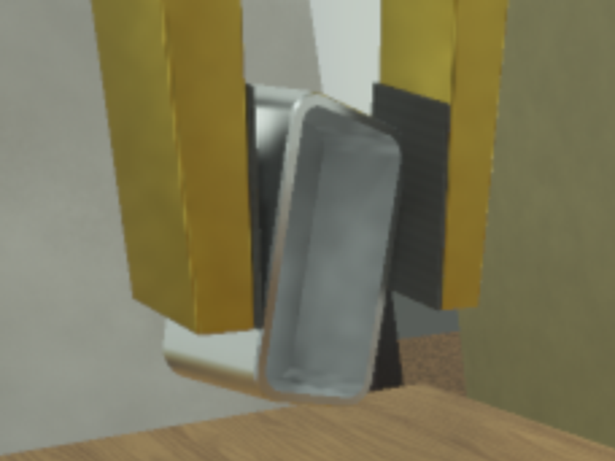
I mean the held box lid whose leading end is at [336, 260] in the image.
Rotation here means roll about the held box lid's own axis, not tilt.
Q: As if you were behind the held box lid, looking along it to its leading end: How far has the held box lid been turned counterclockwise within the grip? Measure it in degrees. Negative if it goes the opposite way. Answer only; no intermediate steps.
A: 16
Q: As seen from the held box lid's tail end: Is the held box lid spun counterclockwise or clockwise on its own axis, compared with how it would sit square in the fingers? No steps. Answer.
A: counterclockwise
